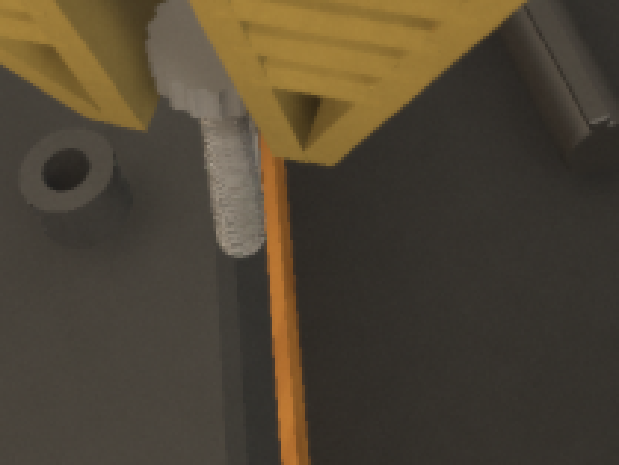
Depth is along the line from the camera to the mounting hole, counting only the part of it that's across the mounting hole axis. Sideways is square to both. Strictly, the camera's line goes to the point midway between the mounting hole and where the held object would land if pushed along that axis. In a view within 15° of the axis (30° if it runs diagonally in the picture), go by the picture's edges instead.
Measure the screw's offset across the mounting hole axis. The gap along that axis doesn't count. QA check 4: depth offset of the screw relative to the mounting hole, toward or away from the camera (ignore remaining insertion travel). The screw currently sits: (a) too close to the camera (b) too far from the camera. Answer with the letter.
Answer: a
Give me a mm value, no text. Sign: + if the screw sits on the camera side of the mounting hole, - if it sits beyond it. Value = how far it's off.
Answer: 18.0
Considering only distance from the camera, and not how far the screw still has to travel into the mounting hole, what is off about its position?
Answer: It is too close to the camera
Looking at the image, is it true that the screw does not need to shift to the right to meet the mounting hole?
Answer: Yes
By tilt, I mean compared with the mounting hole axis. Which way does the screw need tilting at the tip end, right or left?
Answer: Right
